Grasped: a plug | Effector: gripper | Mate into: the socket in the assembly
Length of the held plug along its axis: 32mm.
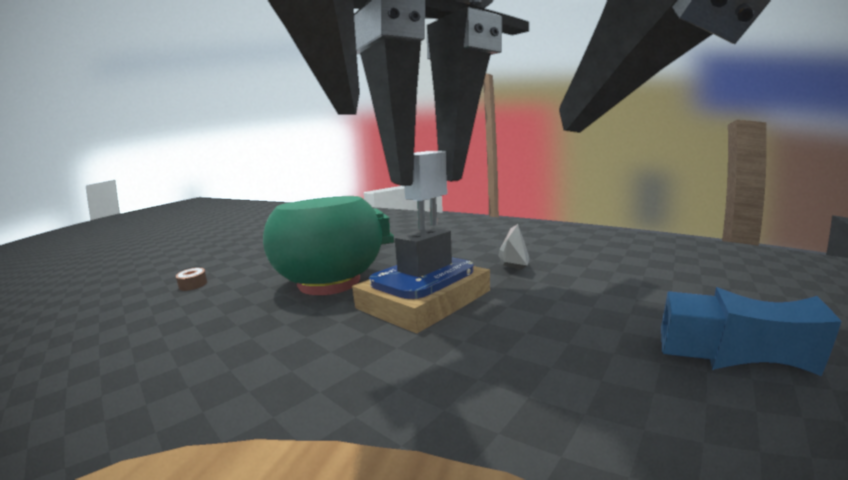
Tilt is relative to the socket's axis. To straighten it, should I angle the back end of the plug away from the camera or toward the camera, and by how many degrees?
Away from the camera, 4 degrees
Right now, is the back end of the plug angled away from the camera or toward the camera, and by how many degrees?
Toward the camera, 4 degrees
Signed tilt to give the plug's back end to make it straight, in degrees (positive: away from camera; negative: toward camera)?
+4°
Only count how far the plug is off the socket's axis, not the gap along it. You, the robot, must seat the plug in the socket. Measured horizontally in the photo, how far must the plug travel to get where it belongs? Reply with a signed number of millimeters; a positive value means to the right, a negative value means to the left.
-2.2 mm
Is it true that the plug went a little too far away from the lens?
Yes
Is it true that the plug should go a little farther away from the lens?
No
